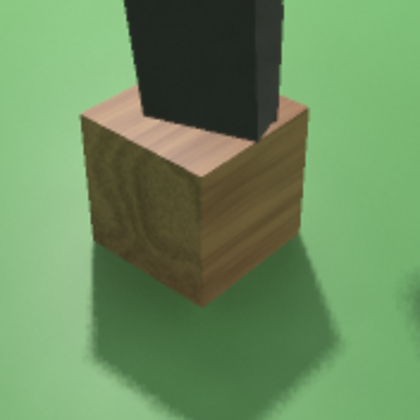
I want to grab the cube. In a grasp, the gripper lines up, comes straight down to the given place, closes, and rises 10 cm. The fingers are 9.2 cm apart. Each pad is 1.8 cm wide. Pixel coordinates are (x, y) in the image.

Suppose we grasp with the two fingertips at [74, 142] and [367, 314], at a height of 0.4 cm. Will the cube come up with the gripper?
Yes
